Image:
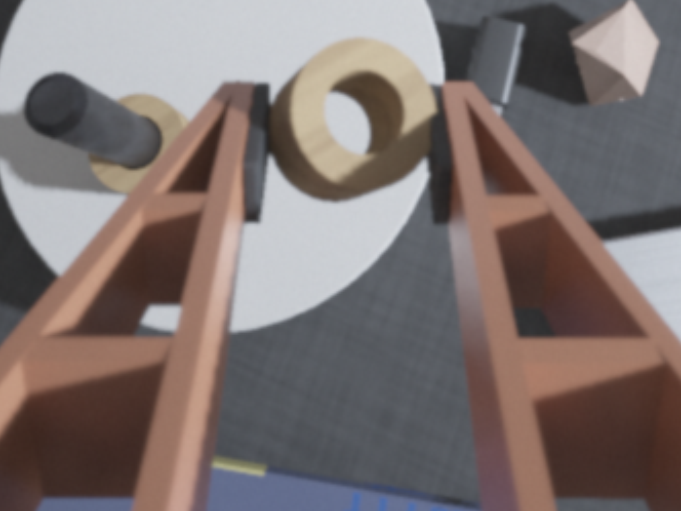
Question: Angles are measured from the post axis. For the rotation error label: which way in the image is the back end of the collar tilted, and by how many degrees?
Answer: Right, 19°
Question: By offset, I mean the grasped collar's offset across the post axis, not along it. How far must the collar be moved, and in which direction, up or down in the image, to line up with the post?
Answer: 5 mm up
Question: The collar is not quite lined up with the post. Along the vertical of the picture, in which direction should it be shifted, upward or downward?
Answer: Upward
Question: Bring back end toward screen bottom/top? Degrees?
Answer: Toward screen bottom, 3°
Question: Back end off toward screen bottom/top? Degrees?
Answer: Toward screen top, 3°
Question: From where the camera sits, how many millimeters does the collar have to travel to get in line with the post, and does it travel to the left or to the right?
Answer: 42 mm, to the left
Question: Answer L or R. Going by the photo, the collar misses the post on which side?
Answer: R
